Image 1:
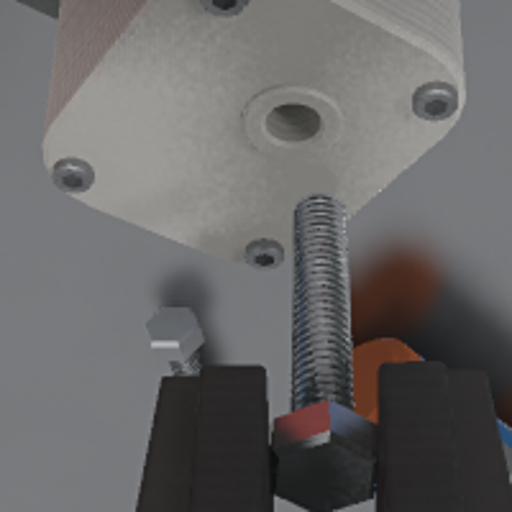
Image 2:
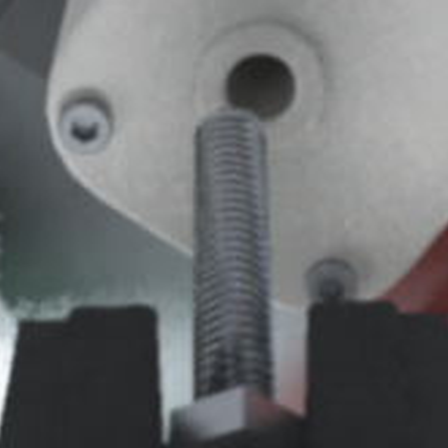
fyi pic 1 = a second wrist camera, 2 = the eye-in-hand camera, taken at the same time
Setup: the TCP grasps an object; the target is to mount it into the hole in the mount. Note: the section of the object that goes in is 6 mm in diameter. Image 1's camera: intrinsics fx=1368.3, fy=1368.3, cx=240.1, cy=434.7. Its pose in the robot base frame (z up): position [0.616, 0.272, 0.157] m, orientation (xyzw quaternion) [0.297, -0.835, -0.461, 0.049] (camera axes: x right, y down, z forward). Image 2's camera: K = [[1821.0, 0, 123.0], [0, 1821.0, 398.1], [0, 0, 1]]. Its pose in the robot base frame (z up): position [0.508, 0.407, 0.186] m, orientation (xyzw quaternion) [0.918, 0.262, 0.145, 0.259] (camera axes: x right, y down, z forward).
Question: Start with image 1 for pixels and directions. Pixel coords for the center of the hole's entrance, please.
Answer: (293, 126)
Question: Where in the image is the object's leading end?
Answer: (319, 213)
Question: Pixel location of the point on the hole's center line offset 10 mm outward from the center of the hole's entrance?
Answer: (292, 196)
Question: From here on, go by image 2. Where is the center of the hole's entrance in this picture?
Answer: (260, 89)
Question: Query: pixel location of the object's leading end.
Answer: (229, 135)
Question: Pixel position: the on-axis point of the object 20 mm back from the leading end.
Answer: (232, 293)
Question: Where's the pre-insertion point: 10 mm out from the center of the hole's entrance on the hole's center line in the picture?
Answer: (264, 126)
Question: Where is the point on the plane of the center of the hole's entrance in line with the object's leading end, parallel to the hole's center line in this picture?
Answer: (227, 89)
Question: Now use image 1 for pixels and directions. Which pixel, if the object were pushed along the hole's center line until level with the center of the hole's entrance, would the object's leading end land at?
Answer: (319, 126)
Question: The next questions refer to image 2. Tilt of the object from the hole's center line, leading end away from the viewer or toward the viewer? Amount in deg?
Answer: toward, 17°
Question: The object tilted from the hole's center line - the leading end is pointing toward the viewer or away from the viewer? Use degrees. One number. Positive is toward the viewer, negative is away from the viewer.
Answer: 17
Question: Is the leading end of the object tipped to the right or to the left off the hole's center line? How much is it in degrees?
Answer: right, 2°
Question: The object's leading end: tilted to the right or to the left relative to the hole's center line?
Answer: right
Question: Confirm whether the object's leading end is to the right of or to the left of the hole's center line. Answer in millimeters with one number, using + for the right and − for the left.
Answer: -2.9
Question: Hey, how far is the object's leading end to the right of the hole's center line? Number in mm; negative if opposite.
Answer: -2.9
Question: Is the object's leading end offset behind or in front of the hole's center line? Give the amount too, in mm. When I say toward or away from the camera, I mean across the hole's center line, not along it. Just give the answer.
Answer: in front, 0.3 mm
